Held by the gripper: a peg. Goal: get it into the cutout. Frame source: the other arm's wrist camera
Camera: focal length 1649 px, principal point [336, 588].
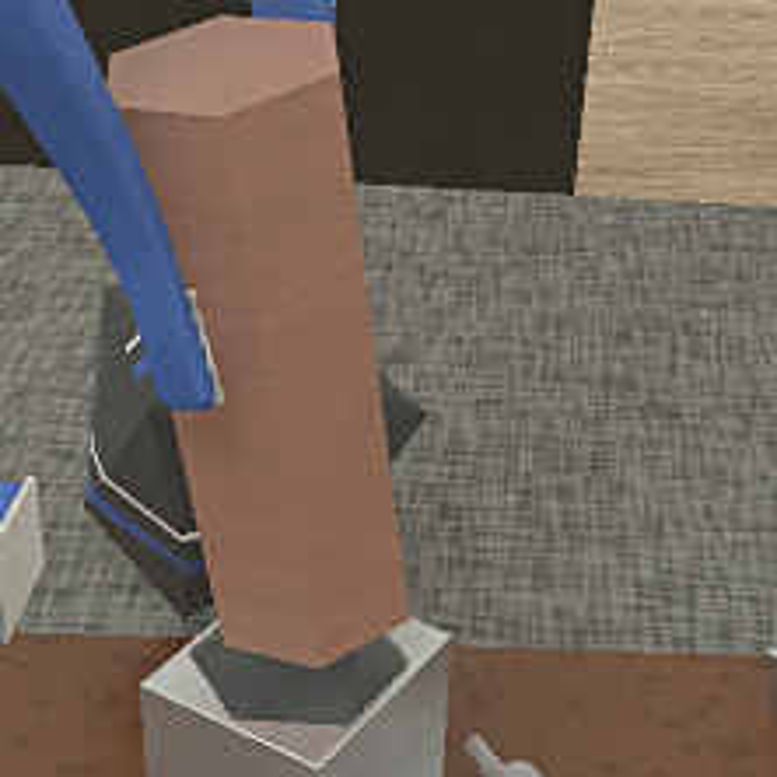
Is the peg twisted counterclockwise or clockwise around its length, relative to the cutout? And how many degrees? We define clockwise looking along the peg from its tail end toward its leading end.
23° clockwise

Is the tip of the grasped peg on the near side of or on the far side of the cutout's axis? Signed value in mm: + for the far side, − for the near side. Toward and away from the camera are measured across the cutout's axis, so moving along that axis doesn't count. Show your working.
Leading end at [314, 599], cutout at [299, 657]
Gap along the axis ≈ 7.5 mm
Pushed straight in, it lands at [314, 631]
Its miss has a component of 26.0 px to the far side
Scale that way ≈ 3.49 px/mm
Offset = 26.0 / 3.49 = 7.4 mm
So: 7.4

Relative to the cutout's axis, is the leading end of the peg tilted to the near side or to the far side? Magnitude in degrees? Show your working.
If it were straight, the peg would be seen about 53° from end-on
It's seen about 51° from end-on
Its tail end leans 53 - 51 = 2° to the near side, so its leading end points to the far side
So: 2° to the far side

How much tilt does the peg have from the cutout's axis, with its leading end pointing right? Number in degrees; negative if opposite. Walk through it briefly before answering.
Leading end at [314, 599]
50 mm back along its center line: [272, 360]
If it were straight, that would be at [315, 351]
The difference has a component of 42.8 px left
At about 6.23 px/mm, that's 42.8 / 6.23 = 6.9 mm
Its tail end leans asin(6.9 / 50) = 8° that way, so its leading end points right
So: 8

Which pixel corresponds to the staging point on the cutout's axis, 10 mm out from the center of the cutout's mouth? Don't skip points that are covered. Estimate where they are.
[299, 613]

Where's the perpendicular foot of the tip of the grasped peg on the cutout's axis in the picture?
[299, 624]
